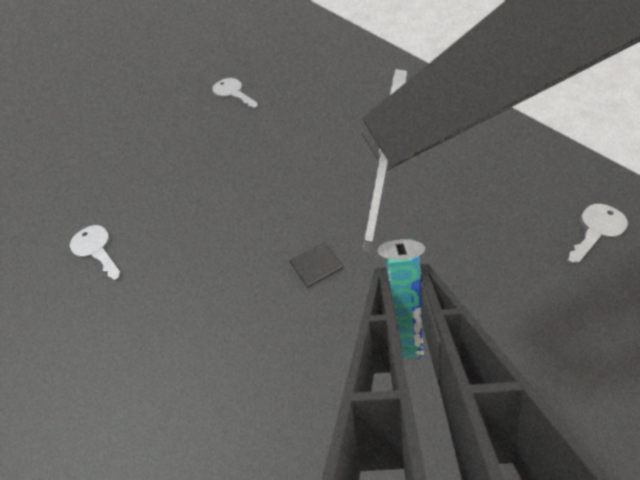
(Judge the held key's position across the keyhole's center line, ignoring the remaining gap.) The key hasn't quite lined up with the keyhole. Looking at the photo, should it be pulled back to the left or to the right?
It should be pulled back to the right.
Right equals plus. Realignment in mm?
9.9 mm
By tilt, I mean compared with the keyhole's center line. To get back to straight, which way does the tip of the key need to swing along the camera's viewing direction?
Away from the camera
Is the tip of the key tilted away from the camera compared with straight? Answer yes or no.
no
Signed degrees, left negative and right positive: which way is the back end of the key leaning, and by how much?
+15°
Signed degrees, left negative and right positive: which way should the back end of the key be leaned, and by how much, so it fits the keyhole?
-15°
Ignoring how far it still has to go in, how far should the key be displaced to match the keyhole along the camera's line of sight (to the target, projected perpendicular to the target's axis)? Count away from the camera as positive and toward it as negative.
+1.2 mm
